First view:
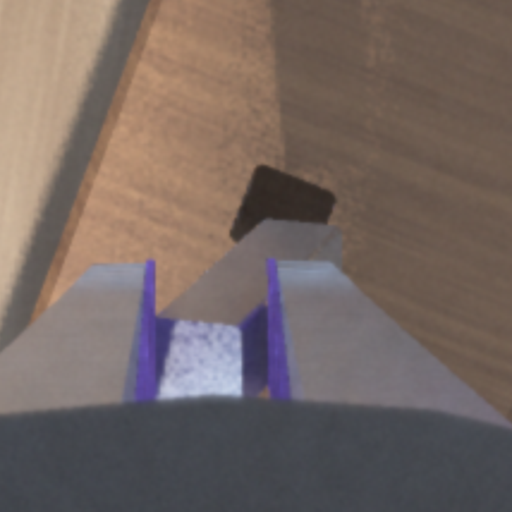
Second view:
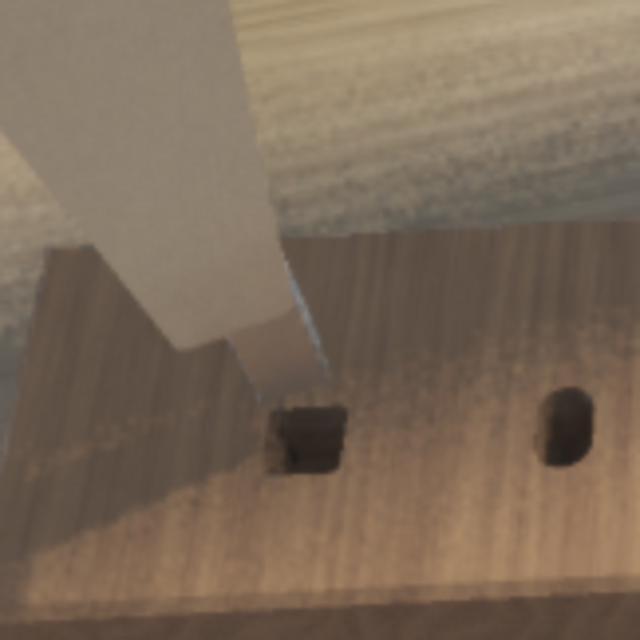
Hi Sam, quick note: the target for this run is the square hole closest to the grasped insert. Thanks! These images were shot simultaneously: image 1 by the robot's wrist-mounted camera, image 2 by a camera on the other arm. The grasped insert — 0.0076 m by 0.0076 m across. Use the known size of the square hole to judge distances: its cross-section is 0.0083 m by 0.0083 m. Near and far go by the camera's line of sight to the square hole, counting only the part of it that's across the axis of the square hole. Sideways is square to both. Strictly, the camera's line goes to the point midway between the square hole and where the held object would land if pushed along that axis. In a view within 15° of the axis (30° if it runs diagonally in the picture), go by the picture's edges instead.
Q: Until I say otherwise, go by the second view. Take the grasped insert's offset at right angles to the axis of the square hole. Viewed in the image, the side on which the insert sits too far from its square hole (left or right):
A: Right
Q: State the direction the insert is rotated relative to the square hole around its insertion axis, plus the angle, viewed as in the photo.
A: counterclockwise, 21°
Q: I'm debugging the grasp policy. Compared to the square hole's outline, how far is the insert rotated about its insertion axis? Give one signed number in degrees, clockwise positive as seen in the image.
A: -21°
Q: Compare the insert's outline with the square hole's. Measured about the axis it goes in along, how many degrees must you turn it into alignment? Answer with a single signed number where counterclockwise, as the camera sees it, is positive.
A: -21 degrees
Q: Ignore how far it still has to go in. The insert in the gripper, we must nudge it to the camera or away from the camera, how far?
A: To the camera, 3 mm.
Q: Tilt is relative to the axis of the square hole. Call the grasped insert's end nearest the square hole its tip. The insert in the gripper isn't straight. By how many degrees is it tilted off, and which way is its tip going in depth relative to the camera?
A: 11°, tip away from the camera
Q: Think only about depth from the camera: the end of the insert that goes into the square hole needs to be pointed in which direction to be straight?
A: Toward the camera
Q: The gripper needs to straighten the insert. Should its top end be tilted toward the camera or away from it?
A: away
